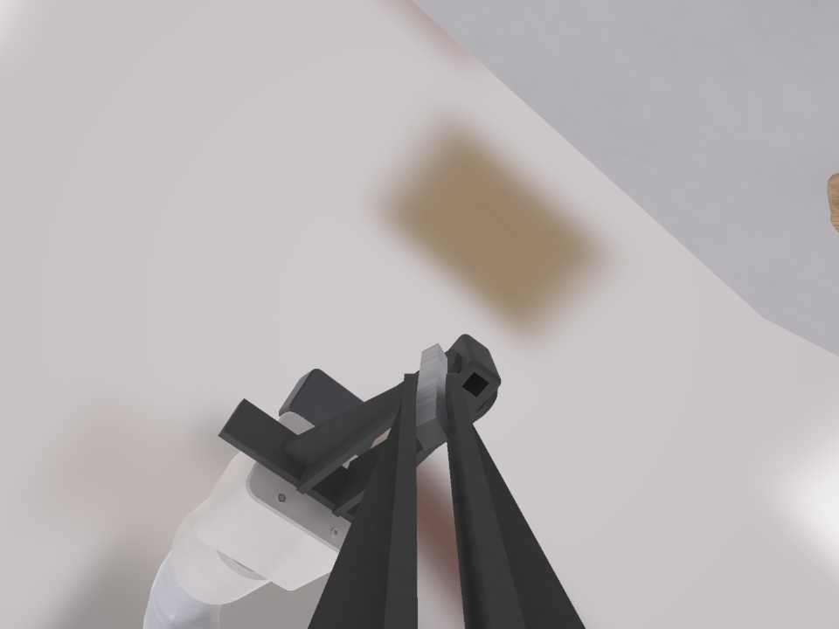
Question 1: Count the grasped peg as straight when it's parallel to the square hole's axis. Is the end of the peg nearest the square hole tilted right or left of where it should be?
right

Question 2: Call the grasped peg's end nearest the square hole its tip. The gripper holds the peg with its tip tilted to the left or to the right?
The tip is tilted to the right.

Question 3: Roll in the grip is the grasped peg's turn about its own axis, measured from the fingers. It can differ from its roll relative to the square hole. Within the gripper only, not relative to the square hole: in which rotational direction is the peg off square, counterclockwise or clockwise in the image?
Counterclockwise

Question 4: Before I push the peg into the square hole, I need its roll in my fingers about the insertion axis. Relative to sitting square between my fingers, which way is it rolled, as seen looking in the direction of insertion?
Counterclockwise

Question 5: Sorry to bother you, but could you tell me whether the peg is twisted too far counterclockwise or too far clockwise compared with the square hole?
Clockwise

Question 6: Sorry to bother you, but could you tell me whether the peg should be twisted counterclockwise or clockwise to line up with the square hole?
Counterclockwise

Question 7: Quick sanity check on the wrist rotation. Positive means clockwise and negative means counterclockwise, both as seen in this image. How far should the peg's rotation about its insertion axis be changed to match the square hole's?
-23°

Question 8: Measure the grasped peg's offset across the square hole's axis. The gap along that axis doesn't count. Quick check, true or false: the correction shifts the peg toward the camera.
False

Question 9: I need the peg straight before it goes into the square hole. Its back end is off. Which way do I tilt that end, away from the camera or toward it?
Away from the camera.

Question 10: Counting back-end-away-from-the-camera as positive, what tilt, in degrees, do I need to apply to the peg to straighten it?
5 degrees

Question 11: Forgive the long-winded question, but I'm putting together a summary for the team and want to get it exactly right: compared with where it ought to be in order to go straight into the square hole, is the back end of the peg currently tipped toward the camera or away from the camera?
Toward

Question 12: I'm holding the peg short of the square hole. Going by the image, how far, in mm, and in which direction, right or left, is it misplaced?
13.1 mm, left

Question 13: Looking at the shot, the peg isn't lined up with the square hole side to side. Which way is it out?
Left

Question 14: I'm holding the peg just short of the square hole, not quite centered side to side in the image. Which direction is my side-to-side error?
Leftward.
